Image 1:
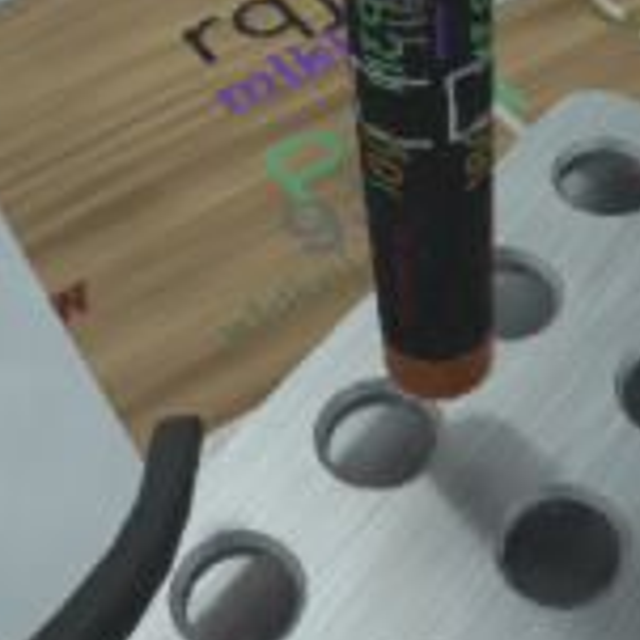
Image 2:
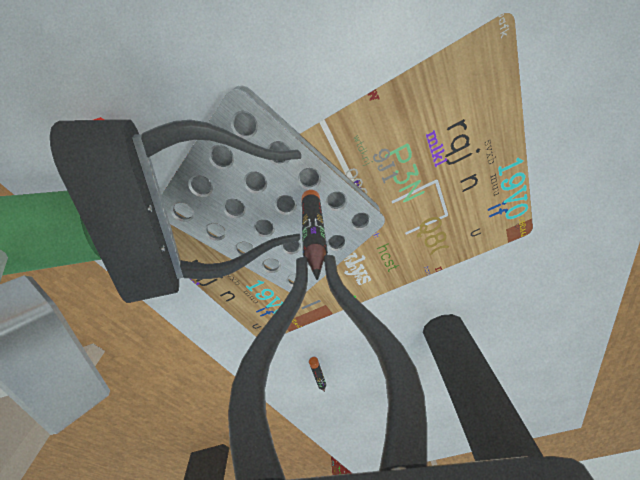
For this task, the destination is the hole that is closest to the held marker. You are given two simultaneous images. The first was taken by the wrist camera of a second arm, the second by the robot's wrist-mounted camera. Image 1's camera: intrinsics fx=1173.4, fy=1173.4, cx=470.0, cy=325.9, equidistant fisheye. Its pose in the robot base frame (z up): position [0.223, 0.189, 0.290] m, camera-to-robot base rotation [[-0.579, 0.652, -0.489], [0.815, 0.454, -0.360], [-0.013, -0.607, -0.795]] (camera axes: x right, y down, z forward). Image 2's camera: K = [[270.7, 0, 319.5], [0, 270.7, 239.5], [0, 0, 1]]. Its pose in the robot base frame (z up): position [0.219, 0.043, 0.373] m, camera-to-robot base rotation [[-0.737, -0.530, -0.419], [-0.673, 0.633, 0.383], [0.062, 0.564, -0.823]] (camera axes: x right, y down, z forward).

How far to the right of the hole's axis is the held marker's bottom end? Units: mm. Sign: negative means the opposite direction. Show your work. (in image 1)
Leading end at [438, 359], hole at [379, 432]
Gap along the axis ≈ 18.8 mm
Pushed straight in, it lands at [442, 423]
Its miss has a component of 63.7 px right
Scale that way ≈ 5.89 px/mm
Offset = 63.7 / 5.89 = 10.8 mm
Answer: 10.8
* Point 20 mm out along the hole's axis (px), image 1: [369, 364]
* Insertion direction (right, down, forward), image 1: [0.01, 0.61, 0.79]
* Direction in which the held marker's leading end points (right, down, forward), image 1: [0.01, 0.61, 0.79]
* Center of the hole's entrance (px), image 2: [309, 179]
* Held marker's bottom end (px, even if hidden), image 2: [310, 197]
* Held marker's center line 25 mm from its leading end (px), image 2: [311, 210]
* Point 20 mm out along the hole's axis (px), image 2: [310, 187]
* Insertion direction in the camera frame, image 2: [-0.06, -0.56, 0.82]
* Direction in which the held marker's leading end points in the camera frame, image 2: [-0.06, -0.56, 0.82]
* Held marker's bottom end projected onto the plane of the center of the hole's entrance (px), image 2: [310, 189]
